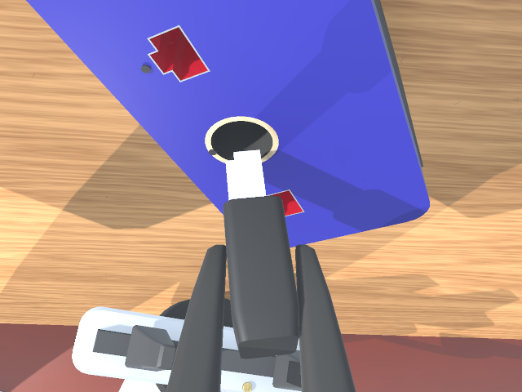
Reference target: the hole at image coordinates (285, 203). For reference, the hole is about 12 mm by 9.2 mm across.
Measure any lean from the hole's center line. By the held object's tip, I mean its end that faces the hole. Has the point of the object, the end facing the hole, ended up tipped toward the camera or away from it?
Toward the camera

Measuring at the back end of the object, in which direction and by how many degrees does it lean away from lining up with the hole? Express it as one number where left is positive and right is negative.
-6°

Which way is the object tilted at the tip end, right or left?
Left

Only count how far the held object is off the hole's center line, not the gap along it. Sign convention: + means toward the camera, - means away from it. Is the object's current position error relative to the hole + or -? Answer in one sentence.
The error is +.

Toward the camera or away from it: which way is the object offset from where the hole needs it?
Toward

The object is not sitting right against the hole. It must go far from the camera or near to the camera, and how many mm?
Far from the camera, by 22.5 mm.

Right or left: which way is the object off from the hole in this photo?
It's off to the left.

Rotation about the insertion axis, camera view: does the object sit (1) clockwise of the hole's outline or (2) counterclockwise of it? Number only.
1

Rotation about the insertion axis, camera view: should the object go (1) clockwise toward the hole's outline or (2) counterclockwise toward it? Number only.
2

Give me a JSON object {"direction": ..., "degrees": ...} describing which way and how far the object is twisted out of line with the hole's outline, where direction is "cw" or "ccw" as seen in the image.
{"direction": "cw", "degrees": 24}
